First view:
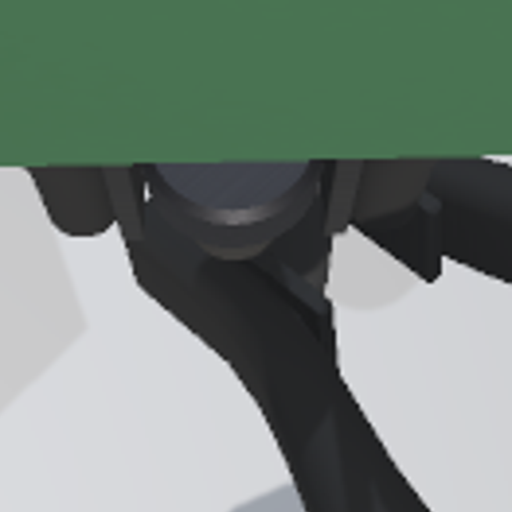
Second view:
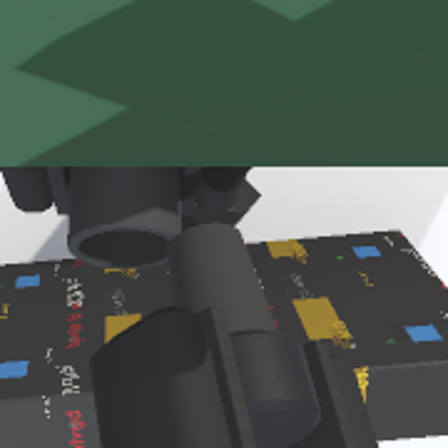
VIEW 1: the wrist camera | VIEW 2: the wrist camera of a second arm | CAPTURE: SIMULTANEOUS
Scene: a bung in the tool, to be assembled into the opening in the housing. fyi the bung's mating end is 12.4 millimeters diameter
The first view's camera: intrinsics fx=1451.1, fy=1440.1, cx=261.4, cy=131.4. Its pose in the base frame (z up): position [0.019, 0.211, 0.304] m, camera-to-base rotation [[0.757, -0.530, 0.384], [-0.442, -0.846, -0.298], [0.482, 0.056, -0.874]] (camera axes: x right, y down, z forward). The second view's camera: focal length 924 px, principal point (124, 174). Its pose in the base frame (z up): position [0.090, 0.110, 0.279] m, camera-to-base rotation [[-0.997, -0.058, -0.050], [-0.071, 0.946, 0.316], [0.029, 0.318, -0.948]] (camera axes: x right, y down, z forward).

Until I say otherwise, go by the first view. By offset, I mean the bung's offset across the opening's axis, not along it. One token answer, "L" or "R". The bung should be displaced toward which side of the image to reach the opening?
R
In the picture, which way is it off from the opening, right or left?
left
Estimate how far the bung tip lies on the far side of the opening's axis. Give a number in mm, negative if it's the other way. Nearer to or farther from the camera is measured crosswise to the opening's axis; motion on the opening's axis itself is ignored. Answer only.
-10.7
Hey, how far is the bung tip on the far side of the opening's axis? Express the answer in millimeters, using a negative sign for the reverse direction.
-10.7
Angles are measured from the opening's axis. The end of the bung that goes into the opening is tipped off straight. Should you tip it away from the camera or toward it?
toward
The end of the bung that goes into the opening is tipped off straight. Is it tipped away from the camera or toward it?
away
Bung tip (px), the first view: (233, 215)
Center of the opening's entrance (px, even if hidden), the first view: (273, 138)
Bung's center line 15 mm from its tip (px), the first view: (232, 171)
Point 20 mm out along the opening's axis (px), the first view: (278, 36)
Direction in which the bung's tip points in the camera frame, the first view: [-0.01, 0.35, 0.94]
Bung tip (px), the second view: (204, 244)
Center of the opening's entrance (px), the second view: (125, 249)
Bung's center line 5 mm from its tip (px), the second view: (212, 276)
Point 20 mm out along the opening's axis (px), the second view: (126, 392)
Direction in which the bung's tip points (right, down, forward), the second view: [-0.15, -0.80, 0.58]
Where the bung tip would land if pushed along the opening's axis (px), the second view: (204, 236)
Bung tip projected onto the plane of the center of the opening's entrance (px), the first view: (233, 220)
